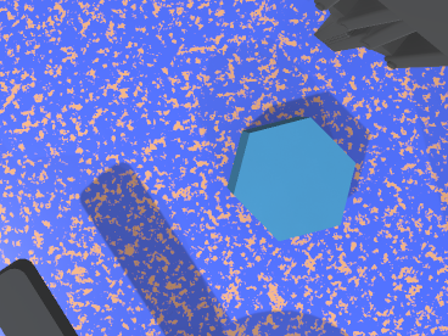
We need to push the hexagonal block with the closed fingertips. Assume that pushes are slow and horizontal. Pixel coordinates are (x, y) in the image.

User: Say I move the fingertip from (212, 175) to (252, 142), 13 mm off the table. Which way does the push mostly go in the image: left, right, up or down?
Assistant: right

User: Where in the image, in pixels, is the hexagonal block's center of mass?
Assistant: (288, 175)

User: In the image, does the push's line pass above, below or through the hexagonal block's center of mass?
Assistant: Above it

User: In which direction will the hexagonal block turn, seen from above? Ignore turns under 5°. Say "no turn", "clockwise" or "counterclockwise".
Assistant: clockwise
